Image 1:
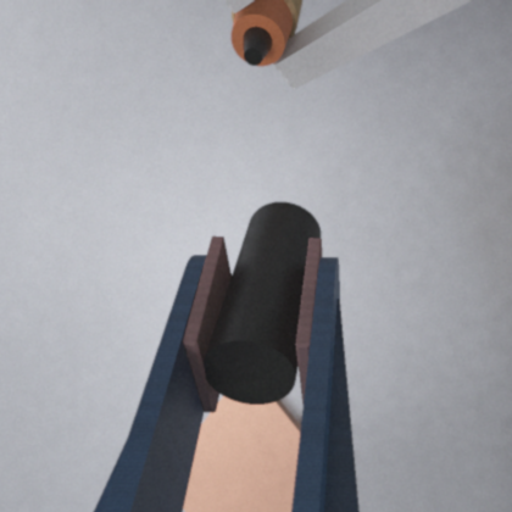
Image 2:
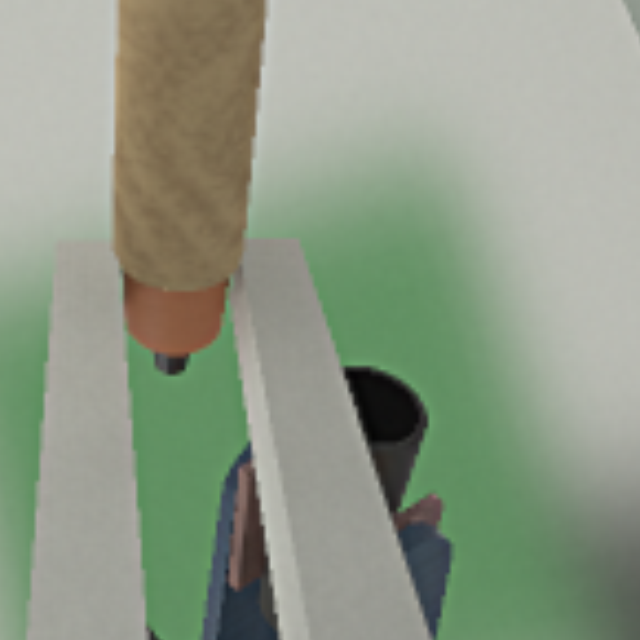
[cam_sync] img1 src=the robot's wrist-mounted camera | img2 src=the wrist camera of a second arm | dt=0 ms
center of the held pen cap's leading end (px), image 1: (285,232)
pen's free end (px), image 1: (253,57)
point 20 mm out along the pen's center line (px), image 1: (238,107)
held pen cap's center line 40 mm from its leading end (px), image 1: (252,363)
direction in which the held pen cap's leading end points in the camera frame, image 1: [0.04, -0.66, 0.75]
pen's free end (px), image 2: (170,363)
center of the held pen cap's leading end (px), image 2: (369,406)
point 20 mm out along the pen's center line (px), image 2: (164,472)
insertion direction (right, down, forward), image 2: [-0.01, -0.82, -0.58]
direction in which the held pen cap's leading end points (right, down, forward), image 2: [0.09, -0.83, -0.55]
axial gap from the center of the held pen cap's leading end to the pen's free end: 20.1 mm
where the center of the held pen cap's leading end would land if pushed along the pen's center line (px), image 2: (388,297)
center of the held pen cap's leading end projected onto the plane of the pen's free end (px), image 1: (294,177)
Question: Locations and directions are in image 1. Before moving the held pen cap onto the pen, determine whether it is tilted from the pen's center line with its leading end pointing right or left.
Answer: right
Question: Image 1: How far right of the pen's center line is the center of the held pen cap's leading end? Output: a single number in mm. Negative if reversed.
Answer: +14.3
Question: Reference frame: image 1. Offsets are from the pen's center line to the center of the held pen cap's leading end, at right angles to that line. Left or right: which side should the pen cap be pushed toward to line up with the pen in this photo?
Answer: left
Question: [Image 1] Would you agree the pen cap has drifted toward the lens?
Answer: No
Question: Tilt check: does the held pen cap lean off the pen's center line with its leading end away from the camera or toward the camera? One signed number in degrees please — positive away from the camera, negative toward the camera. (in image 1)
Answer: +5
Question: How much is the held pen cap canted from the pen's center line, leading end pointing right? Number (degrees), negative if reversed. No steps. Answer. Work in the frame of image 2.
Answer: +5
